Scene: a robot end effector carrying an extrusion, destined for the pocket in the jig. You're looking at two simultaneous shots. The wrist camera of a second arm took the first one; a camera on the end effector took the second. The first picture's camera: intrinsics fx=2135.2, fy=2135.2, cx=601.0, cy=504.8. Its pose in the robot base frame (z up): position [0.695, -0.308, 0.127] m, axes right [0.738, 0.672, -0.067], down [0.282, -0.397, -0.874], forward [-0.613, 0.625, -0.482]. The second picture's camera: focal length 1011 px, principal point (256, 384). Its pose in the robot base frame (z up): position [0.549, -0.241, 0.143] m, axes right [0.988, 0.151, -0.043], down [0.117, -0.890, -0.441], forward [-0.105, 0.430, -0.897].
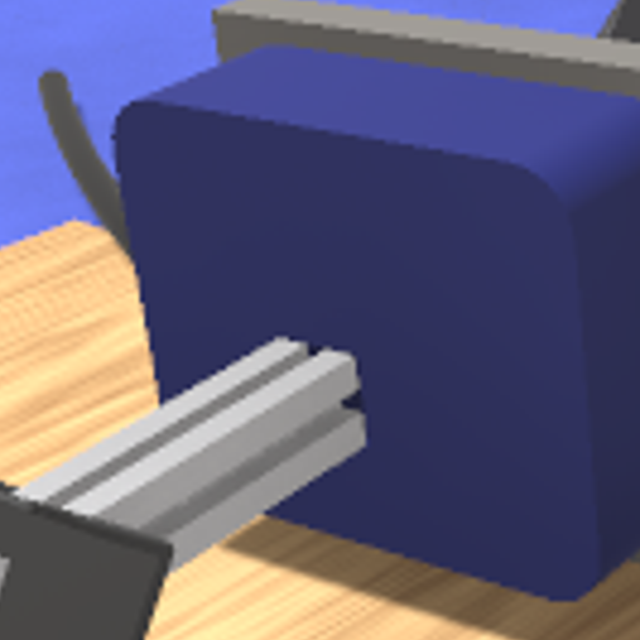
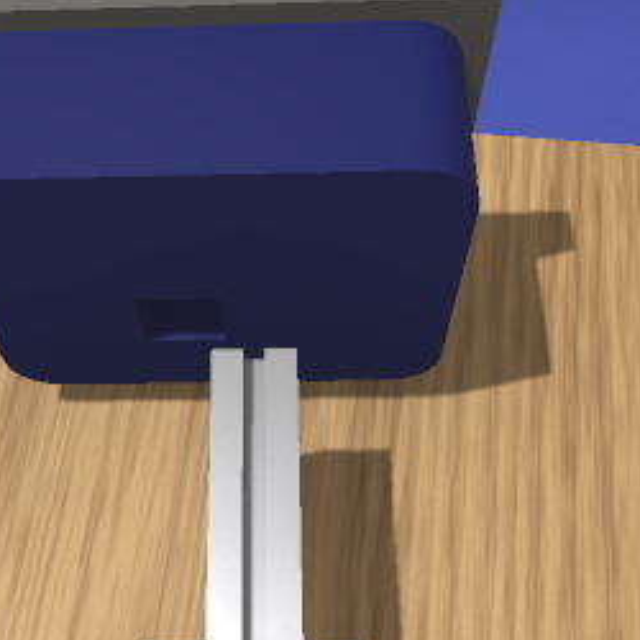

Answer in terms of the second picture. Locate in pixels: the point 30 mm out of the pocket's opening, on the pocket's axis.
(171, 537)

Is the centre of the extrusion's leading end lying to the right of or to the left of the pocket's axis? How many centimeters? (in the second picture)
0.96 cm right

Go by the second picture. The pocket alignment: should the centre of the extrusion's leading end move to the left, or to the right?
left

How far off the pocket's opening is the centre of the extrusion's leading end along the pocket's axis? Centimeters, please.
1.10 cm

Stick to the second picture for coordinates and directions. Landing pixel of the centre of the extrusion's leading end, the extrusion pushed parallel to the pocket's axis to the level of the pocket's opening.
(256, 291)

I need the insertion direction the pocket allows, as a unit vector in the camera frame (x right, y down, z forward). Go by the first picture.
[0.56, -0.43, 0.71]

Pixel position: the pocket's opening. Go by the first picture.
(324, 391)

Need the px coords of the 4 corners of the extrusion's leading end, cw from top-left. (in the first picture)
(278, 338), (354, 355), (366, 444), (292, 424)

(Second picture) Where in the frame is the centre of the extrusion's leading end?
(256, 368)

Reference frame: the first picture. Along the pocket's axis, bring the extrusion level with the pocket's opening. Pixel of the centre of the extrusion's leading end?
(389, 350)

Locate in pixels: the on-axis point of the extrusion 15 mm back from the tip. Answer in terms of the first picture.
(223, 452)

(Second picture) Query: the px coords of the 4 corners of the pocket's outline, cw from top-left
(134, 299), (219, 298), (225, 339), (146, 340)

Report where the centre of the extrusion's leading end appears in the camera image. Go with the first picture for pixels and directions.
(322, 391)

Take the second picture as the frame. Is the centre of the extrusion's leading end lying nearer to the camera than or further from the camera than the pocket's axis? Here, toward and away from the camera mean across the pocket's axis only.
nearer

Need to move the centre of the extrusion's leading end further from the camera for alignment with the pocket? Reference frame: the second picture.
yes

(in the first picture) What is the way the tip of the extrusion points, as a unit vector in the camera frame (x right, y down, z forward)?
[0.55, -0.44, 0.71]

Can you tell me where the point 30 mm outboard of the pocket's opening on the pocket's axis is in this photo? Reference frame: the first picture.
(129, 509)

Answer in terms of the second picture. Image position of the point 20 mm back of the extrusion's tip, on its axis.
(256, 525)

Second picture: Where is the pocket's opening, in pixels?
(181, 320)

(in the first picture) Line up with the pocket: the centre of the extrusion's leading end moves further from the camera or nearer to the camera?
further
